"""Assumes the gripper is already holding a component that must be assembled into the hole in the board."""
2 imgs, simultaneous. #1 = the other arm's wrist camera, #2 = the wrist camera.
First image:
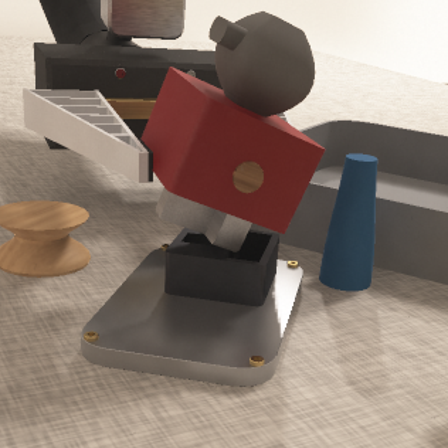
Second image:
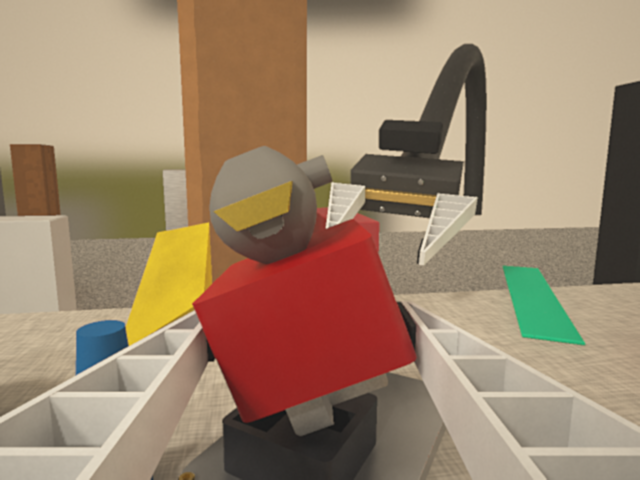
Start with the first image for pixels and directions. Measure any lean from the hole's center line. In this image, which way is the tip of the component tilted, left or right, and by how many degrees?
Left, 20.8 degrees
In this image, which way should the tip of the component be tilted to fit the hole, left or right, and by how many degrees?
Right, 20.8 degrees
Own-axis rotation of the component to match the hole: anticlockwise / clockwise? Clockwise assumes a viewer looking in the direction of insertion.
clockwise
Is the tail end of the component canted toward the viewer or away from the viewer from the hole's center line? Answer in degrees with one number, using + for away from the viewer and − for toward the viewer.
+4.4
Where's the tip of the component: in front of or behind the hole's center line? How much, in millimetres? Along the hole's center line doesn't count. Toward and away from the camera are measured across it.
in front, 2 mm
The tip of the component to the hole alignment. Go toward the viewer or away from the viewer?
away
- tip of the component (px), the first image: (192,227)
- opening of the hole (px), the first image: (225,242)
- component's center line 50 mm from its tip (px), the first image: (247,102)
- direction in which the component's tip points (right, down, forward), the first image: [-0.43, 0.85, 0.32]
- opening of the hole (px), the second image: (303,408)
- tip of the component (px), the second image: (343,394)
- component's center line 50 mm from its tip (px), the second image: (285,249)
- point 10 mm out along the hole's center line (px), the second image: (303,379)
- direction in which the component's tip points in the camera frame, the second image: [0.36, 0.93, 0.11]
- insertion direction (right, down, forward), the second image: [0.00, 0.99, 0.16]
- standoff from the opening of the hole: 6 mm
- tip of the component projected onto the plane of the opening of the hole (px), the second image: (343,411)
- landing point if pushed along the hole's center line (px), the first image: (191,241)
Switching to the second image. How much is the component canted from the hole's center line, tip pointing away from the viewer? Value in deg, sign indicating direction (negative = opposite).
-1.7
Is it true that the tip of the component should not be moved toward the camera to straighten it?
Yes
